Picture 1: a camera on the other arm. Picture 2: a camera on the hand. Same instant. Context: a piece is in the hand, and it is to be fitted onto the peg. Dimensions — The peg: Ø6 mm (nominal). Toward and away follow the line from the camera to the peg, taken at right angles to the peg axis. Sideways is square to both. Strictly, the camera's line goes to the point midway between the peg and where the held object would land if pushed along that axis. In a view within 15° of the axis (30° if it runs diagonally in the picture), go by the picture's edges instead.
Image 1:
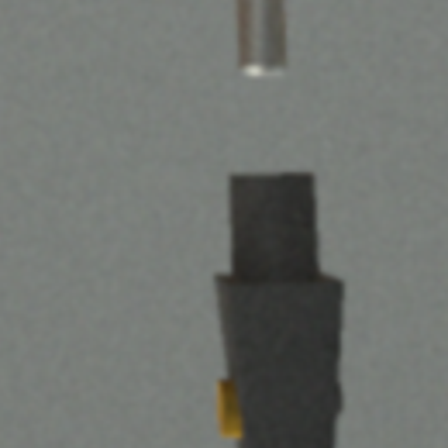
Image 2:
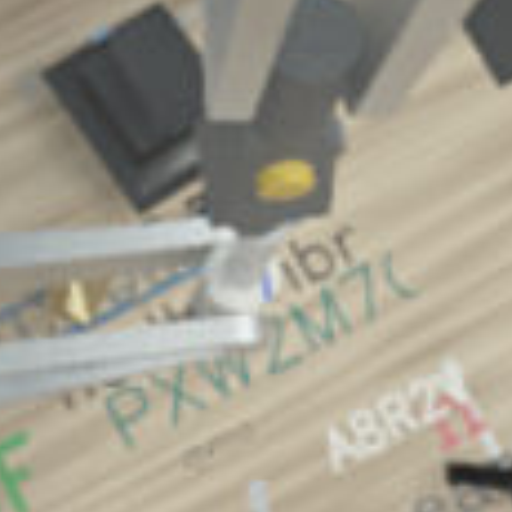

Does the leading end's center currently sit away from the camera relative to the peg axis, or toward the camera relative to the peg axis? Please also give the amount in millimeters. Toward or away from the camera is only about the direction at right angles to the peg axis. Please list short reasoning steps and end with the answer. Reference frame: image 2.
Image 2: leading end at [252, 200], peg at [267, 224]
Image 1: leading end at [271, 173], peg at [263, 75]
Let g be the gap along the axis, d the offset away from image 2's camera, and s the offset to the right in image 2
s ≈ -3.1 mm
In image 2 it looks 1.8 mm out along the axis: 0.32 g + 0.95 d + 0.02 s = 1.8
In image 1 it looks 11.5 mm out along the axis: 1.0 g + 0.04 d + 0.04 s = 11.5
Solving: g = 11.7 mm, d = -2.0 mm
Answer: 2.0 mm toward
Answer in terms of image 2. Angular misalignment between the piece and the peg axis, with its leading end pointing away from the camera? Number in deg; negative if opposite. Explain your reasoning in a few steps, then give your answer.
If it were straight, the piece would be seen about 19° from end-on
It's seen about 19° from end-on
Its rear end leans 19 - 19 = 0°
Answer: 0
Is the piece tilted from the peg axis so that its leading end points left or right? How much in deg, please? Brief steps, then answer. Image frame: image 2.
Leading end at [252, 200]
50 mm back along its center line: [307, 41]
If it were straight, that would be at [322, 41]
The difference has a component of 13.0 px left
At about 10.54 px/mm, that's 13.0 / 10.54 = 1.2 mm
Its rear end leans asin(1.2 / 50) = 1° that way, so its leading end points right
Answer: 1 deg right
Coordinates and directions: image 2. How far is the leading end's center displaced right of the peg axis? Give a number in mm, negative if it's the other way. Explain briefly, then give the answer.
Leading end at [252, 200], peg at [267, 224]
Gap along the axis ≈ 11.7 mm
Pushed straight on, it lands at [240, 226]
Its miss has a component of 23.0 px left
Scale that way ≈ 7.48 px/mm
Offset = 23.0 / 7.48 = 3.1 mm
Answer: -3.1
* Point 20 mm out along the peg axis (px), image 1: [269, 243]
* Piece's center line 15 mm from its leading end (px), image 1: [277, 306]
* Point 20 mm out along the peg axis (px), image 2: [290, 176]
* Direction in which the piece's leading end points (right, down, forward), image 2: [-0.03, 0.30, 0.95]
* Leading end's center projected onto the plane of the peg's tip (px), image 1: [267, 73]
